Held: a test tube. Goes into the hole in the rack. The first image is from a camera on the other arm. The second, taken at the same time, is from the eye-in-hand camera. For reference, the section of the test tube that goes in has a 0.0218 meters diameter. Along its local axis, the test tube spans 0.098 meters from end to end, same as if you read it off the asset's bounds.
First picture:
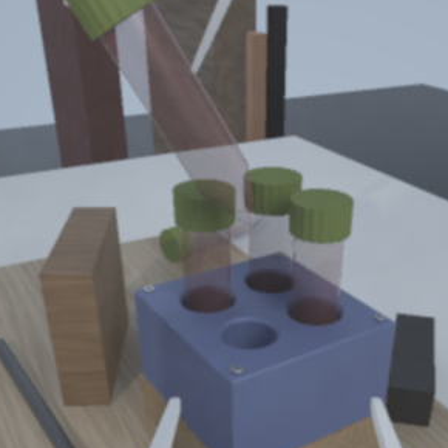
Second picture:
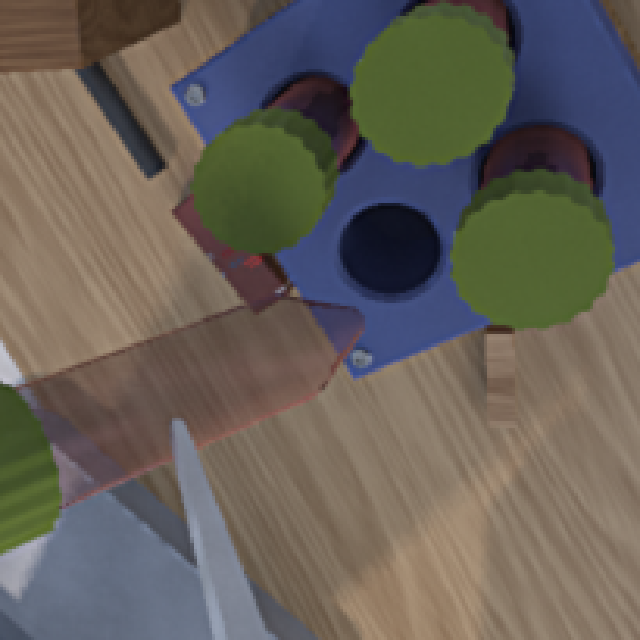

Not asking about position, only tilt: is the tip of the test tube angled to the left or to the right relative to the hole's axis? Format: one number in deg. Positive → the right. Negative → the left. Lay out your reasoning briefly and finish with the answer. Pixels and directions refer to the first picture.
Tip at [249, 219]
50 mm back along its center line: [179, 107]
If it were straight, that would be at [250, 88]
The difference has a component of 70.8 px to the left
At about 2.77 px/mm, that's 70.8 / 2.77 = 25.6 mm
Its back end leans asin(25.6 / 50) = 31° that way, so its tip points to the right
Answer: 31
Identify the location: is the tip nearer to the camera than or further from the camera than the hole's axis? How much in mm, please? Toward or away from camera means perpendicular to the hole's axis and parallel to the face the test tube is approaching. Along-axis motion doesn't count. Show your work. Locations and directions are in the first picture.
The first picture: tip at [249, 219], hole at [249, 332]
The second picture: tip at [355, 320], hole at [388, 251]
Let g be the gap along the axis, d the offset away from the first picture's camera, and s the offset to the right in the first picture
s ≈ 0.2 mm
In the first picture it looks 45.2 mm out along the axis: 0.85 g + 0.52 d = 45.2
In the second picture it looks 15.4 mm out along the axis: 0.36 g - 0.89 d - 0.27 s = 15.4
Solving: g = 51.1 mm, d = 3.3 mm
Answer: 3.3 mm further
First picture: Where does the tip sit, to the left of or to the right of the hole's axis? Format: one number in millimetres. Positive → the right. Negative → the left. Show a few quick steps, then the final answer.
Tip at [249, 219], hole at [249, 332]
Gap along the axis ≈ 51.1 mm
Pushed straight in, it lands at [249, 328]
Its miss has a component of 0.5 px to the right
Scale that way ≈ 2.26 px/mm
Offset = 0.5 / 2.26 = 0.2 mm
Answer: 0.2
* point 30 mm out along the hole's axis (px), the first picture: [249, 270]
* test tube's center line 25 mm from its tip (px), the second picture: [268, 355]
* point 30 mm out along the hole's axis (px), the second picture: [369, 296]
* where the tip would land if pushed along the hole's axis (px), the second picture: [390, 239]
